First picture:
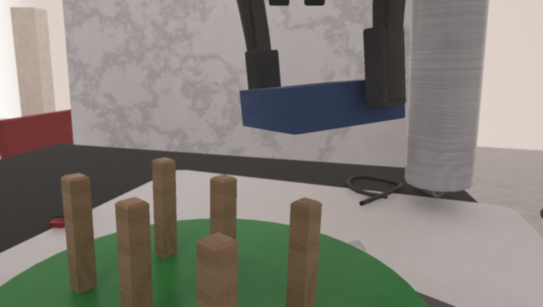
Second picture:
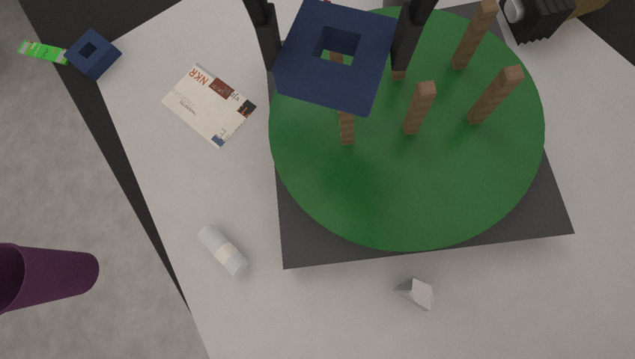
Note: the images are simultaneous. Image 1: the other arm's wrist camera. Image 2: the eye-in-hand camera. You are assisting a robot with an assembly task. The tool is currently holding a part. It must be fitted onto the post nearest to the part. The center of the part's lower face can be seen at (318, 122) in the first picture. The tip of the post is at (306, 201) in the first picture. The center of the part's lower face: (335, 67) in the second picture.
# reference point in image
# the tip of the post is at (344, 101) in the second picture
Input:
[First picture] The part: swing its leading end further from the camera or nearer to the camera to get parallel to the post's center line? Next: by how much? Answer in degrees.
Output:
1 deg further

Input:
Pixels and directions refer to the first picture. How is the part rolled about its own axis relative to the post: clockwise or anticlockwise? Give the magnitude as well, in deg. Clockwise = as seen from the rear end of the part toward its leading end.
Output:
25 deg clockwise

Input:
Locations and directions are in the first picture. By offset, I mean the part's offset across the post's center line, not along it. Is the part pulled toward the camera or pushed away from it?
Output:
pulled

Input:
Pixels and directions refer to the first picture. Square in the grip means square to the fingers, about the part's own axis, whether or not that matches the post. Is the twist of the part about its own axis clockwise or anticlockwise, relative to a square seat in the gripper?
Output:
clockwise

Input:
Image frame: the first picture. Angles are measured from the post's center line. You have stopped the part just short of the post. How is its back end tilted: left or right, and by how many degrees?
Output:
Left, 7°

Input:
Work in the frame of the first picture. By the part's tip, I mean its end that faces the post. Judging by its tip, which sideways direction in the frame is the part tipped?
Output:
Right
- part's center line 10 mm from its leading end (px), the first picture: (316, 93)
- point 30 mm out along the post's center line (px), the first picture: (311, 120)
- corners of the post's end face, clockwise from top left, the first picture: (294, 201), (304, 197), (318, 201), (308, 205)
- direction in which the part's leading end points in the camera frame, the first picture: [0.09, 0.98, 0.18]
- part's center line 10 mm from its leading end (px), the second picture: (336, 50)
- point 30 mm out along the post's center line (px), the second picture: (342, 66)
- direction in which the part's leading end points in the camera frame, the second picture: [0.02, 0.32, 0.95]
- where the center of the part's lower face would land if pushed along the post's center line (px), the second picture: (339, 102)
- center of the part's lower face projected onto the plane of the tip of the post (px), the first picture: (313, 203)
